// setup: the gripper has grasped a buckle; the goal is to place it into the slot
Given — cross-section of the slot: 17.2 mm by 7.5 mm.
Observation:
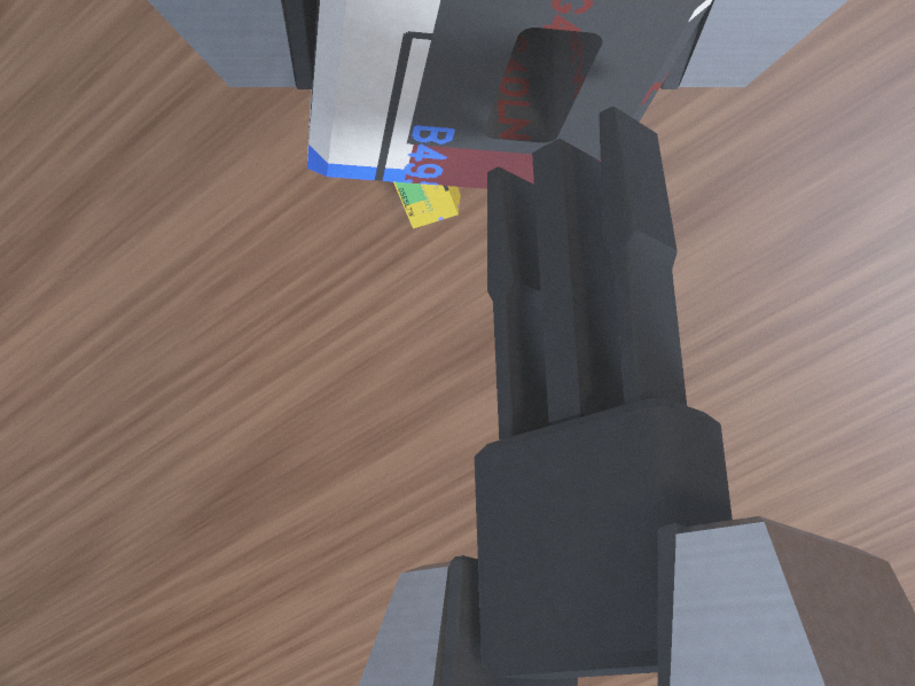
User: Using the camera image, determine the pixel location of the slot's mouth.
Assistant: [539, 90]

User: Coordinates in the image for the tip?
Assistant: [569, 154]

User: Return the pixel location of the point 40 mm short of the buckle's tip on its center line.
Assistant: [603, 599]

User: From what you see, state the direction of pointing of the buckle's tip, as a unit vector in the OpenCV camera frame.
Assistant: [-0.01, -0.94, 0.34]

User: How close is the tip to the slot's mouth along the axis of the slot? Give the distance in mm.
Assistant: 6.7 mm

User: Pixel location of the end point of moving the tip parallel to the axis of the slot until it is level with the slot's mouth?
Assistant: [566, 92]

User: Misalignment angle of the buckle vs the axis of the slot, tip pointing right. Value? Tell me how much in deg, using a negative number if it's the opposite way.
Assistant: -1

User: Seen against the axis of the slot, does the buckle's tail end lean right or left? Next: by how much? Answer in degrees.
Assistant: right, 1°

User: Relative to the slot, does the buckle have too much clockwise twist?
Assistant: Yes.

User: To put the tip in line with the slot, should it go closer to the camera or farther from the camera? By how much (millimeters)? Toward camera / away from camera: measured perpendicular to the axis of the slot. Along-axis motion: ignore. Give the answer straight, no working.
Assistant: closer, 0.7 mm

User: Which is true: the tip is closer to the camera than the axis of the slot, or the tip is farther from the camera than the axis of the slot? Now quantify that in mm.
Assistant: farther, 0.7 mm

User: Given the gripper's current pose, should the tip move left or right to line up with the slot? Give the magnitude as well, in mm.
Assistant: left, 2.5 mm

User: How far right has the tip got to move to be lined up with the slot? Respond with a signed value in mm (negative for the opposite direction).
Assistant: -2.5

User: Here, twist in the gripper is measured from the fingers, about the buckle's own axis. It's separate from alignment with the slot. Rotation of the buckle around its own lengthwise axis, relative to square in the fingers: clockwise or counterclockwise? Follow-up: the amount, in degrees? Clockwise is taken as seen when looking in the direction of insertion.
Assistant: clockwise, 6°

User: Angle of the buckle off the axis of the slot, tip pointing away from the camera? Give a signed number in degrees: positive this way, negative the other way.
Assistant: -1
